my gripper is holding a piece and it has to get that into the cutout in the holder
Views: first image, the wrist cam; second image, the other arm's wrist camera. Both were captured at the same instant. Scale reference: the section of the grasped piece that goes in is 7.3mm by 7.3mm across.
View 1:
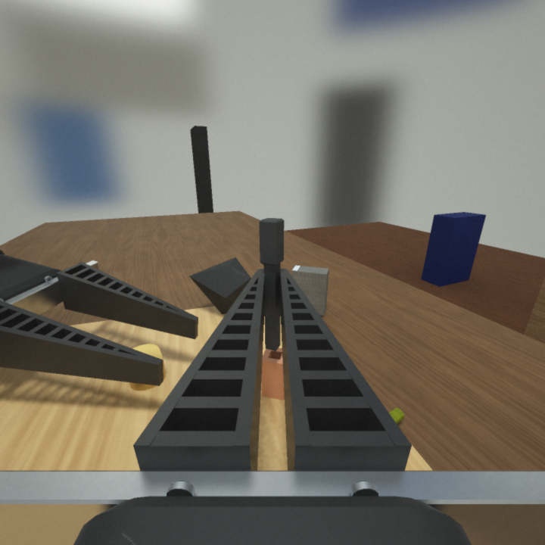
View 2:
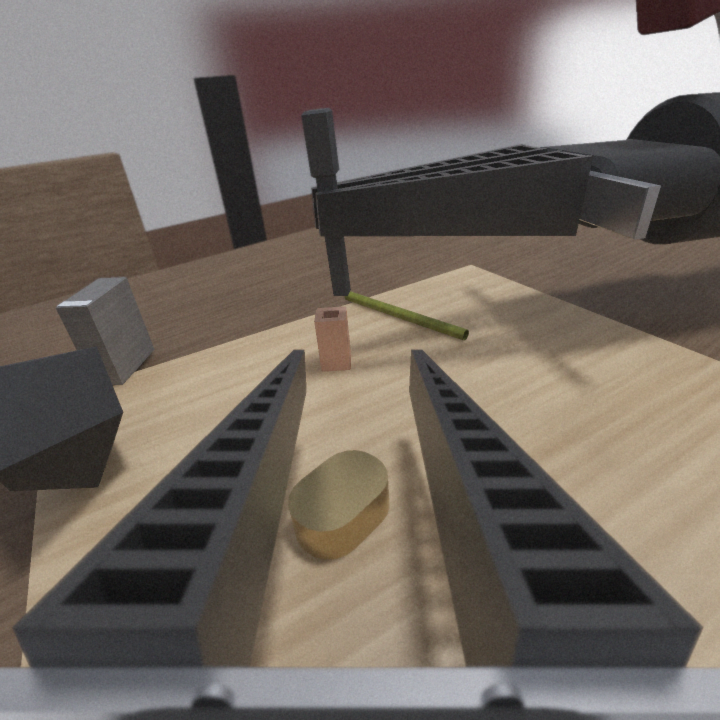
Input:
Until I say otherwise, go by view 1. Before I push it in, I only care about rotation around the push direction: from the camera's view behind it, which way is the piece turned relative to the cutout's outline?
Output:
Clockwise
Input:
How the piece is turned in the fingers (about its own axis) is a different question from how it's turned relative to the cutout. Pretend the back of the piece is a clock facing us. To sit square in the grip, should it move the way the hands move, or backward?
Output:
It should move backward, 24.2°.
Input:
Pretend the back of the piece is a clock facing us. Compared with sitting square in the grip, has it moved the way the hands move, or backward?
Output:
It has moved the way the hands move, 24.2°.
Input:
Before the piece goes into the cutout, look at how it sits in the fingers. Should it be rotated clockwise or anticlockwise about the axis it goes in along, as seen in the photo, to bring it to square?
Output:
It should be rotated anticlockwise.
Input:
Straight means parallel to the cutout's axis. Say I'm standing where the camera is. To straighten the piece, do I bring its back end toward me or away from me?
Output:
Toward
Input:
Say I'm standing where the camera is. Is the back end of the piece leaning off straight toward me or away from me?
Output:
Away
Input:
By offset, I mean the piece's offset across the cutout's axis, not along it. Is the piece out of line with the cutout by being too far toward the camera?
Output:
Yes
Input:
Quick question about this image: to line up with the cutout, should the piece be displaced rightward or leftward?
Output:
It should be displaced rightward.
